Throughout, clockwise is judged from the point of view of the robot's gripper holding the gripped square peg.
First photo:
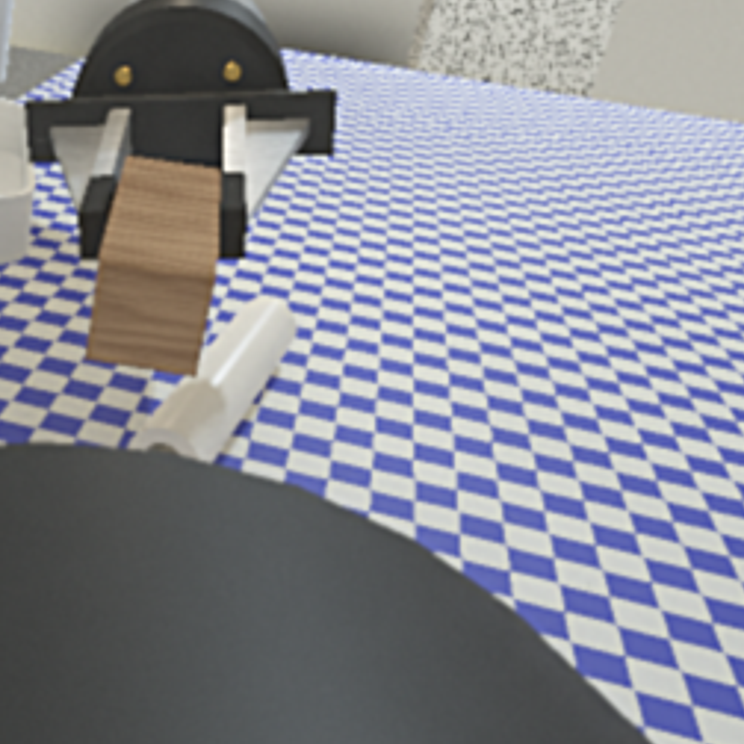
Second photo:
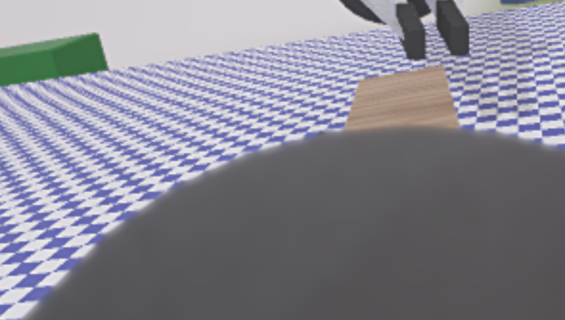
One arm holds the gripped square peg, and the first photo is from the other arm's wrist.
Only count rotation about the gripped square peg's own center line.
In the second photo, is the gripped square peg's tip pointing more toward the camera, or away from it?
away
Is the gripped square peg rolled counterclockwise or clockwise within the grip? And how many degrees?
counterclockwise, 10°
